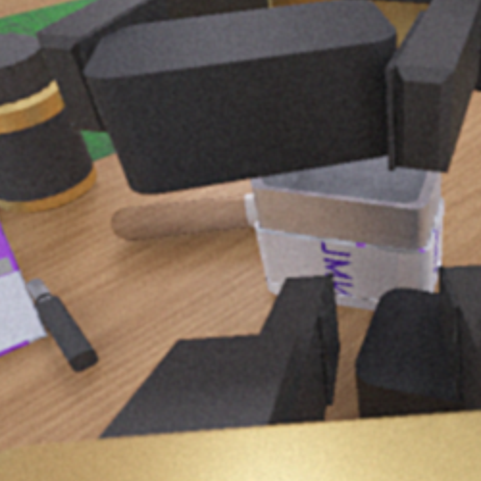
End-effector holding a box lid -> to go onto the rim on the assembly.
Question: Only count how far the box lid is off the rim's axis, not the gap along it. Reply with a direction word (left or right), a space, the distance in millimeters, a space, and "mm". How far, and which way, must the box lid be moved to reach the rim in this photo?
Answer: right 19.2 mm

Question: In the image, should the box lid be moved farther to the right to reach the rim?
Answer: Yes

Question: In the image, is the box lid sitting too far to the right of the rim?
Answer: No

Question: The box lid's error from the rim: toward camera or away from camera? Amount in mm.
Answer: Toward camera, 28.5 mm.

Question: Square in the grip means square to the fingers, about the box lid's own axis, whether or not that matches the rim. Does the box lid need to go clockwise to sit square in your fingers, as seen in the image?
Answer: Yes

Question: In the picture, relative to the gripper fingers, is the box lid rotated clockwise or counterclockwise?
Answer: It's rotated counterclockwise.

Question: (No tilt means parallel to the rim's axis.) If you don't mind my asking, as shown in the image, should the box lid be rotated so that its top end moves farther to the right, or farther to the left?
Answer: Its top end should move 2° farther to the right.

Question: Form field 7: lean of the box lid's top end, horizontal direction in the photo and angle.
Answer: Left, 2°

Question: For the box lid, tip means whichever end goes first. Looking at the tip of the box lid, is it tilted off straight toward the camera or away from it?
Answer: Toward

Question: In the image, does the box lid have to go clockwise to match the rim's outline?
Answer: Yes.
